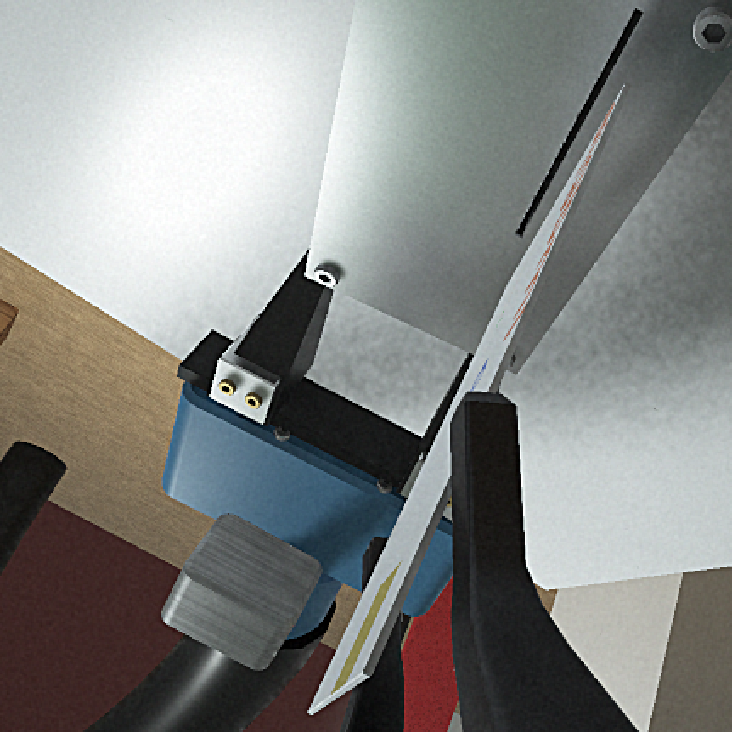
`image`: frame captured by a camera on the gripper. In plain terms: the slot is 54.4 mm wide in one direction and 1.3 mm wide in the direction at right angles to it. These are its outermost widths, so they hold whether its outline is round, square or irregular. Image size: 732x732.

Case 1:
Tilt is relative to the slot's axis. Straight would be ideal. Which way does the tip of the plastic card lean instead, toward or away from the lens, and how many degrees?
Toward the lens, 2°
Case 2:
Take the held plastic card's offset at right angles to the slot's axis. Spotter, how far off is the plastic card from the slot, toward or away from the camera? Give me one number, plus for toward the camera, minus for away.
-1.1 mm
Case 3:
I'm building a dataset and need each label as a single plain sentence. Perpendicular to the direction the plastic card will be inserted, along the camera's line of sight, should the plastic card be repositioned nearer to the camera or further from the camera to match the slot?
It should be repositioned nearer to the camera.
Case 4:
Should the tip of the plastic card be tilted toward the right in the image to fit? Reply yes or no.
no
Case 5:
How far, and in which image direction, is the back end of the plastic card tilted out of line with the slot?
2° to the left
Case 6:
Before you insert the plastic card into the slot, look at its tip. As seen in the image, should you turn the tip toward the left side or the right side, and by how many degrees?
The left side, 2 degrees
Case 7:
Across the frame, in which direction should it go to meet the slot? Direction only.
left
